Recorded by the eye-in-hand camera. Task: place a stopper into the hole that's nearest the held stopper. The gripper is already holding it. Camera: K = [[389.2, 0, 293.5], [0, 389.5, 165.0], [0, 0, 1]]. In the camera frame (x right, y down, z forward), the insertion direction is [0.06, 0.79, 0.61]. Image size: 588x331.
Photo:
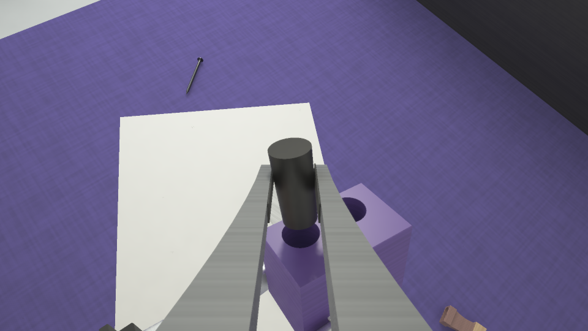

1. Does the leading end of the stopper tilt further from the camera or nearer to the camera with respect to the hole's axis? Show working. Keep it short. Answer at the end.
Leading end at (300, 218)
30 mm back along its center line: (292, 166)
If it were straight, that would be at (296, 170)
The difference has a component of 5.5 px further from the camera
At about 1.38 px/mm, that's 5.5 / 1.38 = 4.0 mm
Its rear end leans asin(4.0 / 30) = 8° that way, so its leading end points nearer to the camera
Answer: Nearer
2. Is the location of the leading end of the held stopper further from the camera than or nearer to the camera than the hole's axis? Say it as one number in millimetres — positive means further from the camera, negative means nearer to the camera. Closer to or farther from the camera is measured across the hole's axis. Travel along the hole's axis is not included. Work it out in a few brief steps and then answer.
Leading end at (300, 218), hole at (300, 233)
Gap along the axis ≈ 9.0 mm
Pushed straight in, it lands at (301, 231)
Its miss has a component of 1.9 px further from the camera
Scale that way ≈ 1.49 px/mm
Offset = 1.9 / 1.49 = 1.3 mm
Answer: 1.3
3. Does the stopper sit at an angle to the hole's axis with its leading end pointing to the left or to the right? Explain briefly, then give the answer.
Leading end at (300, 218)
30 mm back along its center line: (292, 166)
If it were straight, that would be at (296, 170)
The difference has a component of 3.8 px to the left
At about 2.24 px/mm, that's 3.8 / 2.24 = 1.7 mm
Its rear end leans asin(1.7 / 30) = 3° that way, so its leading end points to the right
Answer: Right
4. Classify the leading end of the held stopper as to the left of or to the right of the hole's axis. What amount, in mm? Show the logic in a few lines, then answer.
Leading end at (300, 218), hole at (300, 233)
Gap along the axis ≈ 9.0 mm
Pushed straight in, it lands at (301, 231)
Its miss has a component of 0.4 px to the right
Scale that way ≈ 1.99 px/mm
Offset = 0.4 / 1.99 = 0.2 mm
Answer: Right, 0.2 mm
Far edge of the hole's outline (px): (299, 219)
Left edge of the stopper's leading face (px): (282, 220)
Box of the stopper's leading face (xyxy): [282, 207, 317, 229]
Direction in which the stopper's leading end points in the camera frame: [0.13, 0.86, 0.50]
